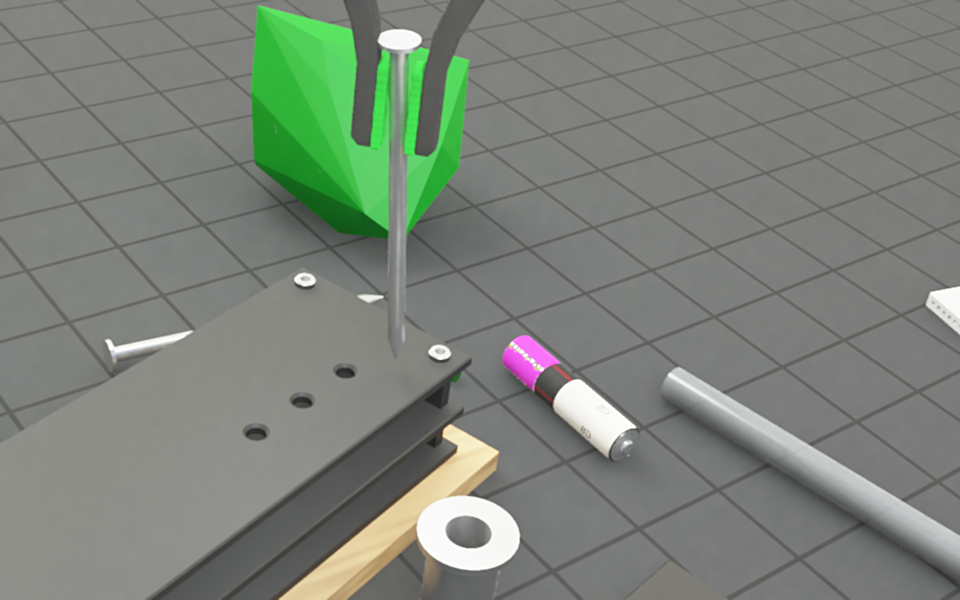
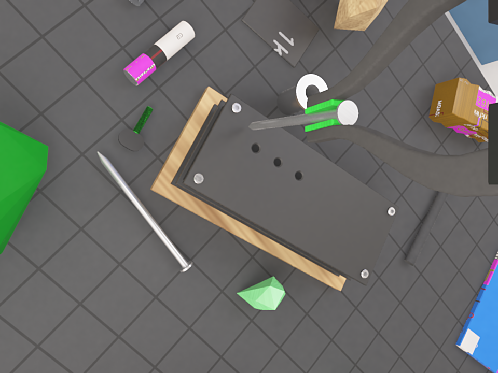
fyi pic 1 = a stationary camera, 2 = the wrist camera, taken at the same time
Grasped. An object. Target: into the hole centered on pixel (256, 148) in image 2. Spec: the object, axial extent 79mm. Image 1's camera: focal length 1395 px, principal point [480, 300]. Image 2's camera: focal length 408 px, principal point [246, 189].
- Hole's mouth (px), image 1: [345, 370]
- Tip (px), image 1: [396, 358]
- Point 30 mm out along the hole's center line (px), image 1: [356, 259]
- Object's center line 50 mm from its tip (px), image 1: [398, 167]
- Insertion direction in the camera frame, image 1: [-0.13, 0.82, 0.56]
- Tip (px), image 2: [248, 126]
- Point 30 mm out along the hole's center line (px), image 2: [283, 141]
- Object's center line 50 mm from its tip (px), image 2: [301, 119]
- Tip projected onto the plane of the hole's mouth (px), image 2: [247, 127]
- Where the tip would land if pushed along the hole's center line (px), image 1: [395, 365]

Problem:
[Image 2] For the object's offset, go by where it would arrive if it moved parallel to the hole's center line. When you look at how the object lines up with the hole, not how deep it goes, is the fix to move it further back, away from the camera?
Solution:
Yes

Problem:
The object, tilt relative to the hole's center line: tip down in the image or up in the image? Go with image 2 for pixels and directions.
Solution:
Up

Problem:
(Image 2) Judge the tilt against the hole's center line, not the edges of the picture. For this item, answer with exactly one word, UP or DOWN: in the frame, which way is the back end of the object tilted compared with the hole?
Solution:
DOWN

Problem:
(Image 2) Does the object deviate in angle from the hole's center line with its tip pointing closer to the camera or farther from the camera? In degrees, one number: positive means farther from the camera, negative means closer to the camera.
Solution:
0

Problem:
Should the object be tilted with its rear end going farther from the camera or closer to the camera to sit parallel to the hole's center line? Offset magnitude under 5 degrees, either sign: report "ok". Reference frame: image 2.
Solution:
ok
